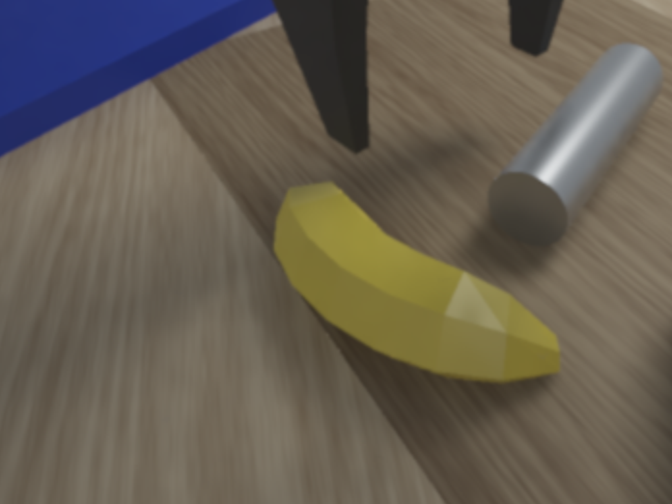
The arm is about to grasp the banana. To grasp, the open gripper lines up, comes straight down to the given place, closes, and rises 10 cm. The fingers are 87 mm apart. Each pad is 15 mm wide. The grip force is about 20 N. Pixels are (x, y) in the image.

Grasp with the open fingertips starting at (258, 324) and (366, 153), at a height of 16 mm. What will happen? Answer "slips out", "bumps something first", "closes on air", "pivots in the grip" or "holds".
slips out
